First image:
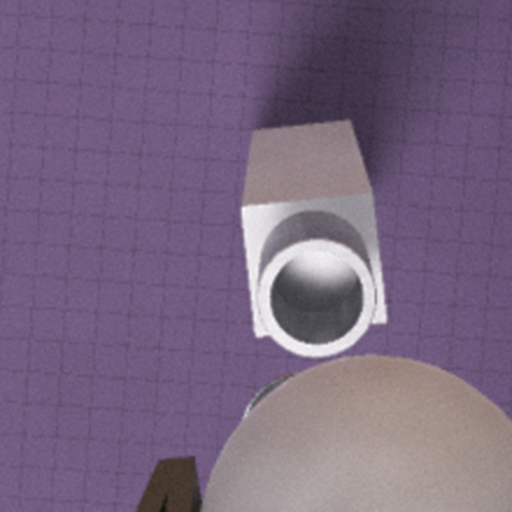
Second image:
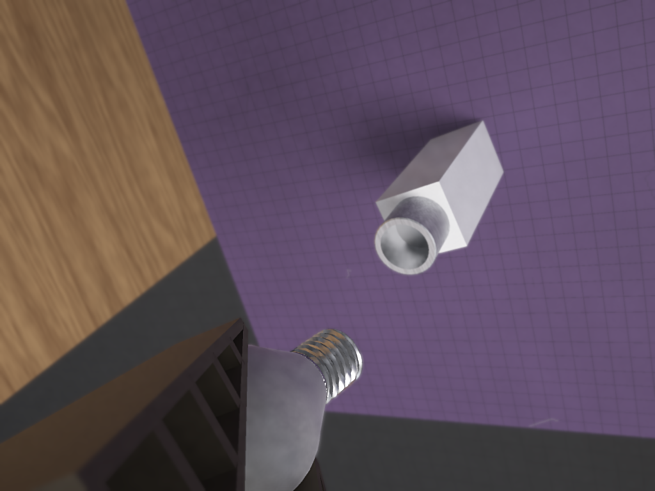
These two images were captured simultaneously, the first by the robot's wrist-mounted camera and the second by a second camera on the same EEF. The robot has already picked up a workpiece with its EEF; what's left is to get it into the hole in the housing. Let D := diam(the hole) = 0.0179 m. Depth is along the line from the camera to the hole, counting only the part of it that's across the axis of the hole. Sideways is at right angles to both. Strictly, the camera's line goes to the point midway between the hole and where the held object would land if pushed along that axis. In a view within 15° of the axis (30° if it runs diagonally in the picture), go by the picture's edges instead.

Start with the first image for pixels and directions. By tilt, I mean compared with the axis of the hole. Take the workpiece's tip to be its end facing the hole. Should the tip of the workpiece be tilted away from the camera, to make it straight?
No
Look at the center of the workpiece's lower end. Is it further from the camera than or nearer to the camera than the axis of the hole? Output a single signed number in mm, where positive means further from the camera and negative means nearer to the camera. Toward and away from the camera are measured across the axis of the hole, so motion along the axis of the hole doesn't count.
-2.1
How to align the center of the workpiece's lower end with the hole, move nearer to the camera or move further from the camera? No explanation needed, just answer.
Further
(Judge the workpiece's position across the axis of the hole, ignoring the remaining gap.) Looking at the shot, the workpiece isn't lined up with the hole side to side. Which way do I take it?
Right
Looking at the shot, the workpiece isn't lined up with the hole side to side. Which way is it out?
Left
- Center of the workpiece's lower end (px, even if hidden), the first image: [297, 434]
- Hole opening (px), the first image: [316, 298]
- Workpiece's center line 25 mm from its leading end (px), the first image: [344, 500]
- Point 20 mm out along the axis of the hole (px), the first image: [320, 340]
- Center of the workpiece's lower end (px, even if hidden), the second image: [339, 354]
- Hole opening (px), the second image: [404, 247]
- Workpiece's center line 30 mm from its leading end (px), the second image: [266, 407]
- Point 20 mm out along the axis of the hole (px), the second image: [385, 275]
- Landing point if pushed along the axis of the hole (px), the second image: [403, 258]
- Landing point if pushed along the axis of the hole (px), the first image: [294, 288]
